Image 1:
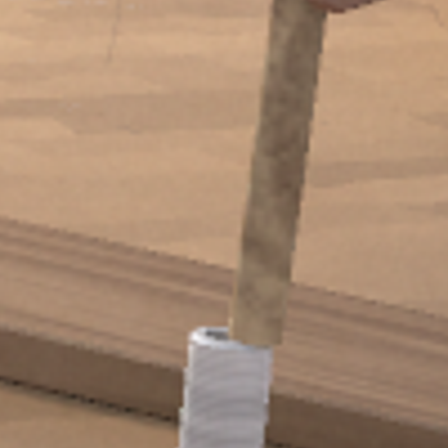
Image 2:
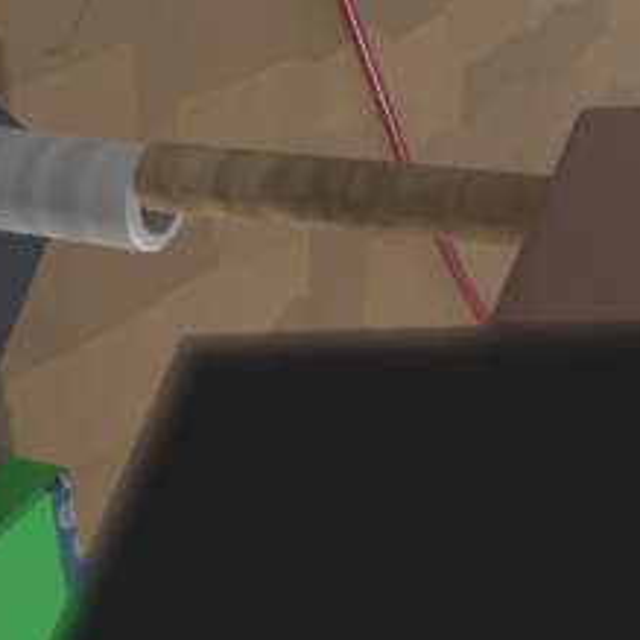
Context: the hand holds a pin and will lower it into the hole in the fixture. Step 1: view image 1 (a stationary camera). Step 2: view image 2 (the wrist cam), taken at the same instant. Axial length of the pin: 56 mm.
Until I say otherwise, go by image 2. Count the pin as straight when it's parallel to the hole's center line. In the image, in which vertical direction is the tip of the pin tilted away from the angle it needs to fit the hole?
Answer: Down
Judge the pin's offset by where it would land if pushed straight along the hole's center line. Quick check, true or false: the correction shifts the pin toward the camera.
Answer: False
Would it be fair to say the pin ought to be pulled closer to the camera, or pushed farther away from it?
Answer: pushed
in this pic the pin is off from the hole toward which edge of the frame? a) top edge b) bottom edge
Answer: a
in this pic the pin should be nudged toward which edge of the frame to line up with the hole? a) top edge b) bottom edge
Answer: b
